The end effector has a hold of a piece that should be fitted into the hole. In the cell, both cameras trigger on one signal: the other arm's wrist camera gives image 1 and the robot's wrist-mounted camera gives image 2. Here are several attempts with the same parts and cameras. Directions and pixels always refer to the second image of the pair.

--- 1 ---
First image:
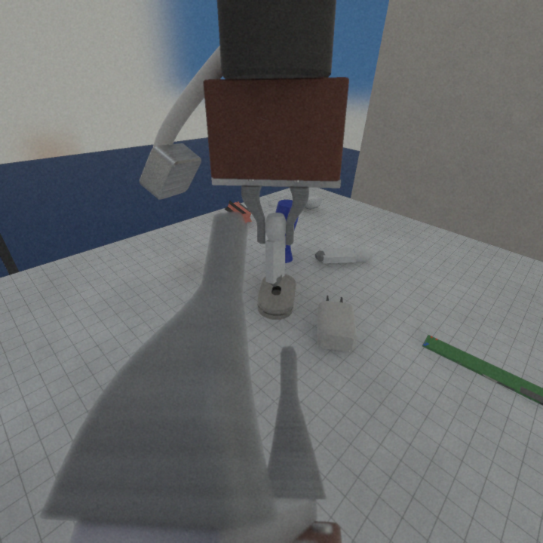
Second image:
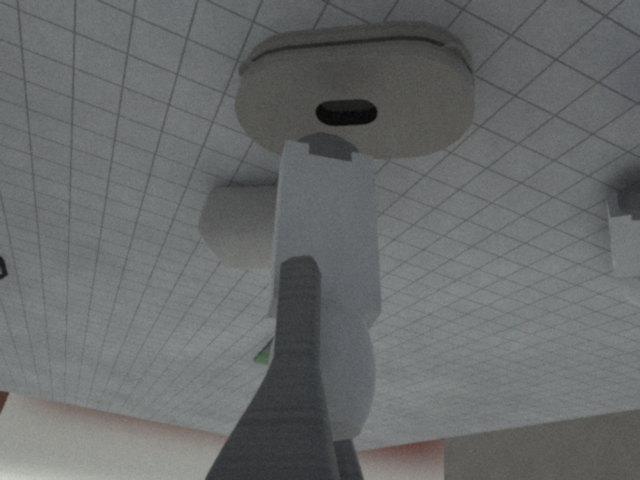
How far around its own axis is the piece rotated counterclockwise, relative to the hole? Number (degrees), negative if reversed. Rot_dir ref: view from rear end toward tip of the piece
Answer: -25
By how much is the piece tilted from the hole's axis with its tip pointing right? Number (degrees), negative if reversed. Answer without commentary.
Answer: -6
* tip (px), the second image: (326, 139)
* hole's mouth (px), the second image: (346, 113)

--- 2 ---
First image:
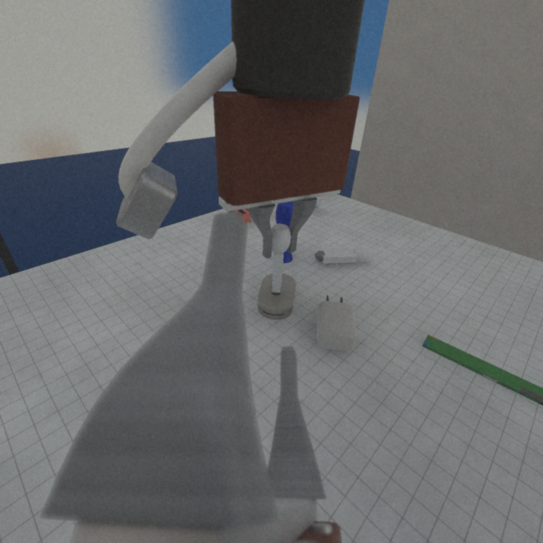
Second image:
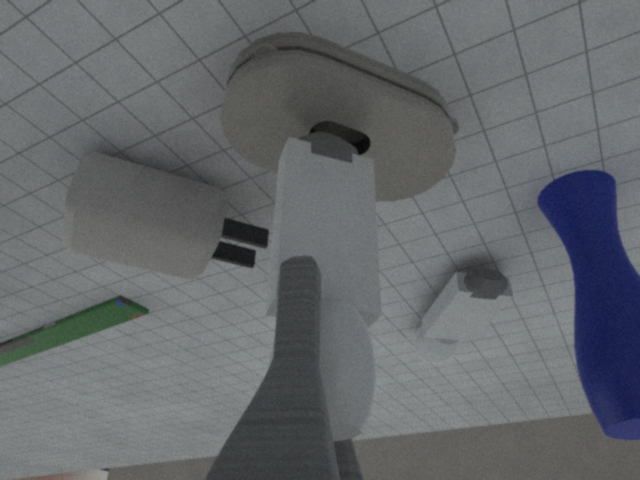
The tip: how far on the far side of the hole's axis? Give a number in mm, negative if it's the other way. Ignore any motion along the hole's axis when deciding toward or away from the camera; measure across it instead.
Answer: -1.5
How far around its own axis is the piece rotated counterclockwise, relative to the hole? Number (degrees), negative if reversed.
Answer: 6
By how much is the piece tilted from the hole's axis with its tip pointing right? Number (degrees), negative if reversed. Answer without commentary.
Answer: 0
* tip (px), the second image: (326, 139)
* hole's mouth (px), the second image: (340, 139)

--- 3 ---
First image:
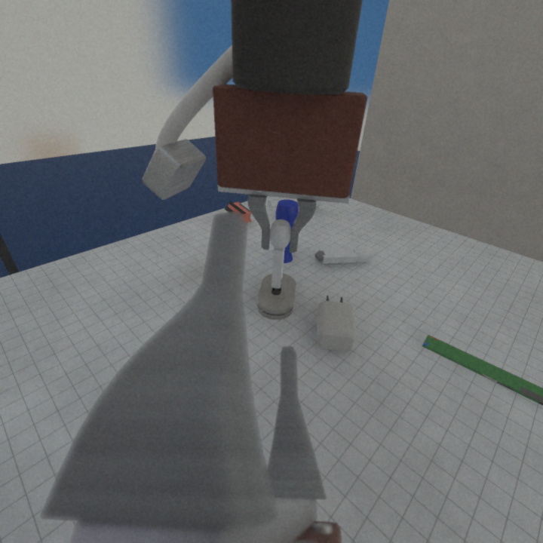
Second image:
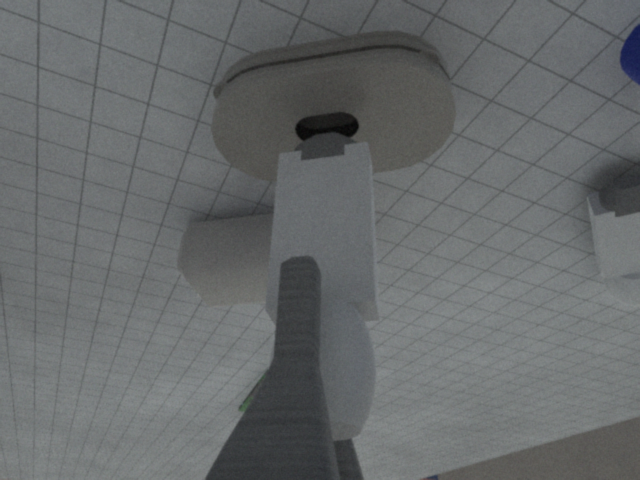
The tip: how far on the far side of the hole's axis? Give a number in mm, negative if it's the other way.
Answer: 0.0
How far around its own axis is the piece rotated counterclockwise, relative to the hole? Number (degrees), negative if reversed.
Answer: 0
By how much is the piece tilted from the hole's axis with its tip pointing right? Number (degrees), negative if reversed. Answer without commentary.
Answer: 0
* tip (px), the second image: (326, 139)
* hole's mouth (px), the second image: (326, 128)

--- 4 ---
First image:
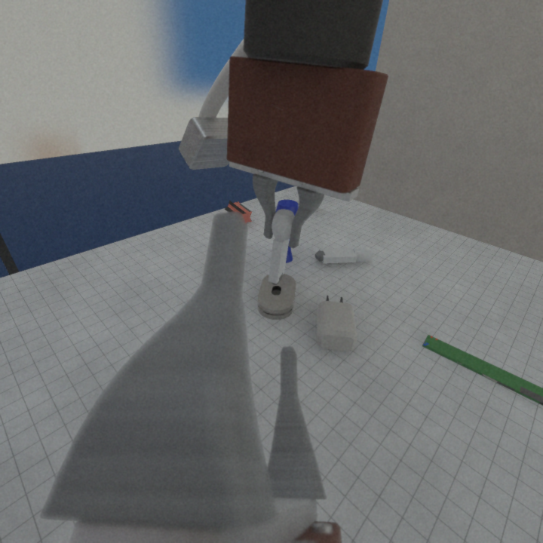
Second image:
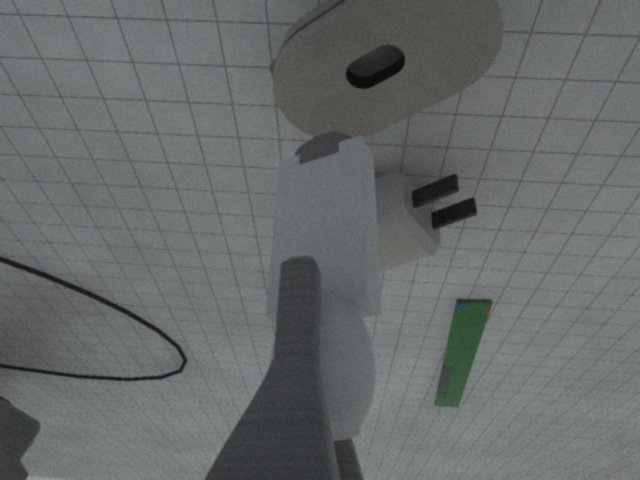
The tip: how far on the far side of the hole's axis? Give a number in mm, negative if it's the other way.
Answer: 7.6
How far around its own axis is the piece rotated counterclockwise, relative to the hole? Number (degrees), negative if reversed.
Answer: -12
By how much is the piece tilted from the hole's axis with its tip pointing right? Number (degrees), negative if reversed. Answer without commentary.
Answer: -3
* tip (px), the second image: (326, 139)
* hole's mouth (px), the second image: (374, 67)

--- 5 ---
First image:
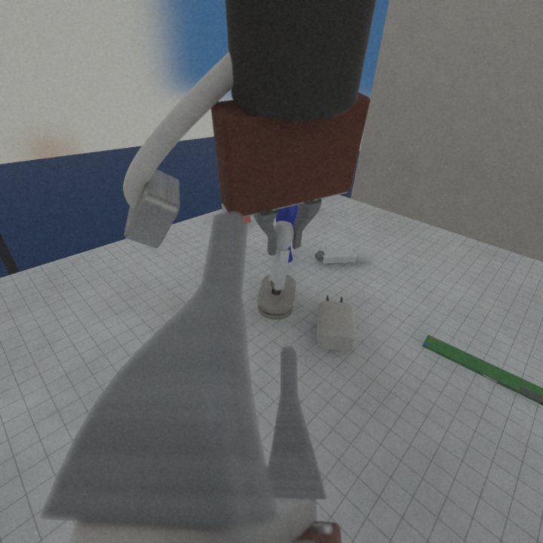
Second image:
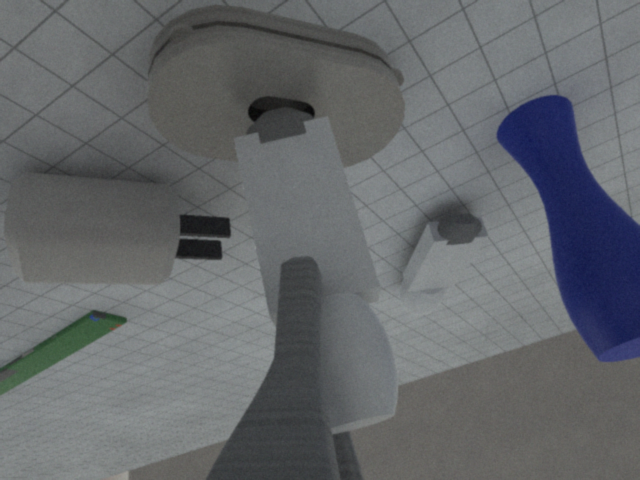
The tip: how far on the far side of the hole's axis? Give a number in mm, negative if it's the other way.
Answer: -1.2
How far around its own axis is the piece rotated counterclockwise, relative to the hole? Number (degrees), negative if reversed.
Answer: 26
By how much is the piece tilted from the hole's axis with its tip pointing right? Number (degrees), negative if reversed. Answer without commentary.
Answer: -4
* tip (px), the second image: (277, 115)
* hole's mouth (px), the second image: (281, 113)
